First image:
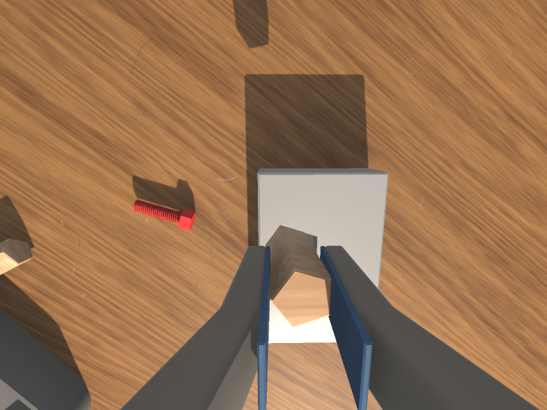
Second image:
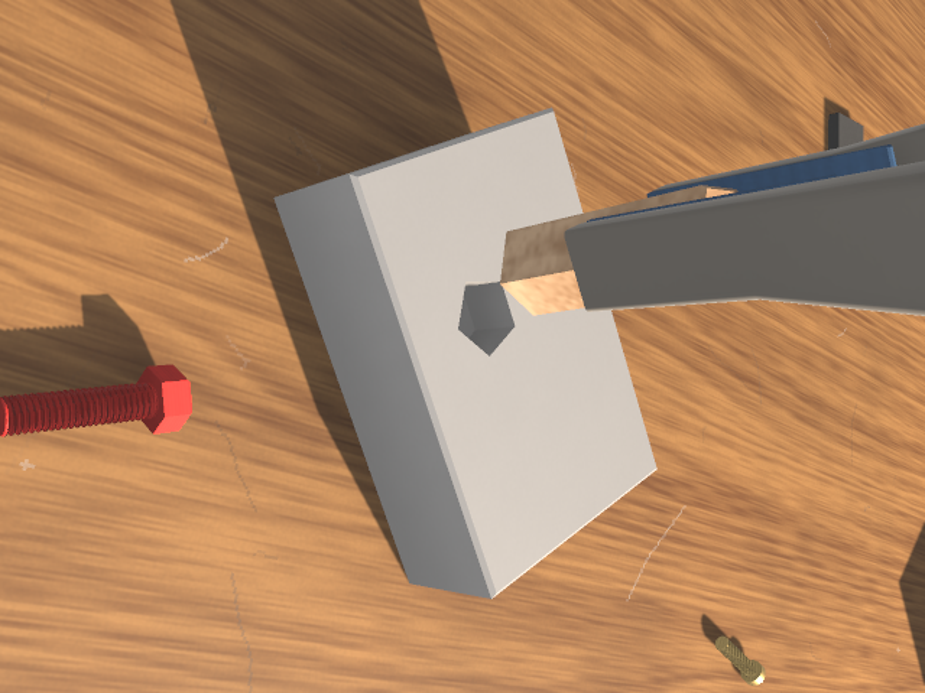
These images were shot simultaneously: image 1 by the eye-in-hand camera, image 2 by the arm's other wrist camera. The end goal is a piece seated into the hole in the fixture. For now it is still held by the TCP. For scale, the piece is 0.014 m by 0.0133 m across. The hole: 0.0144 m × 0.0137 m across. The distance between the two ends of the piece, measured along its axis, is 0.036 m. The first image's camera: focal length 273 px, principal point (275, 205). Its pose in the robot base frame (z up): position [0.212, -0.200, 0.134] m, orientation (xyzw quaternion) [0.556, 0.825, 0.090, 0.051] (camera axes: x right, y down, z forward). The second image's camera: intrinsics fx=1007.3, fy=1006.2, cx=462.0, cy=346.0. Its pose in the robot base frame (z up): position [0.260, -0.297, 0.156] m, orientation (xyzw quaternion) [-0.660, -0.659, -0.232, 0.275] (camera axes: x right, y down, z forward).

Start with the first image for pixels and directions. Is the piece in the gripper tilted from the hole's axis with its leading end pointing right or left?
Left
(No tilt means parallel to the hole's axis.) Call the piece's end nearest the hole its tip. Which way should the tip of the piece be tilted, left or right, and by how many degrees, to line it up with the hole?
Right, 3 degrees
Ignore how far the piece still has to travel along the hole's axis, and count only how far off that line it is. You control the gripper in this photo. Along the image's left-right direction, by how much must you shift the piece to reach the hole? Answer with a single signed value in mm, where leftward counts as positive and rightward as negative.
-5.7 mm
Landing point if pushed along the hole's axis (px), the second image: (440, 283)
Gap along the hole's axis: 21.0 mm
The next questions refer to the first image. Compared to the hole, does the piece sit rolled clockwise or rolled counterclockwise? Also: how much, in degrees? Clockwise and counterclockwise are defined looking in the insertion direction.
0°
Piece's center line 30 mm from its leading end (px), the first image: (299, 285)
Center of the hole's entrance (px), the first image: (302, 246)
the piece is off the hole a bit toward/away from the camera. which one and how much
toward, 10.6 mm
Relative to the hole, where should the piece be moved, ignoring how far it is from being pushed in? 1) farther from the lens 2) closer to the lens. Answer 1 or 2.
1
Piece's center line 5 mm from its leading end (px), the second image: (550, 265)
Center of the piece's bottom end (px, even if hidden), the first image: (286, 244)
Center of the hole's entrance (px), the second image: (486, 315)
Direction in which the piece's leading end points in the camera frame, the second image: [-0.69, 0.09, 0.71]
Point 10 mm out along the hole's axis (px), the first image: (305, 255)
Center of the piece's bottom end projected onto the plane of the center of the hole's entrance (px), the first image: (283, 226)
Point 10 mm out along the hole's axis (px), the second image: (525, 310)
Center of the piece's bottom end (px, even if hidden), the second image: (526, 270)
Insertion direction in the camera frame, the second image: [-0.67, 0.06, 0.74]
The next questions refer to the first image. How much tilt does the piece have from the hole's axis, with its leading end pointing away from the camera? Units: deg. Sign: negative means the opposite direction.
0
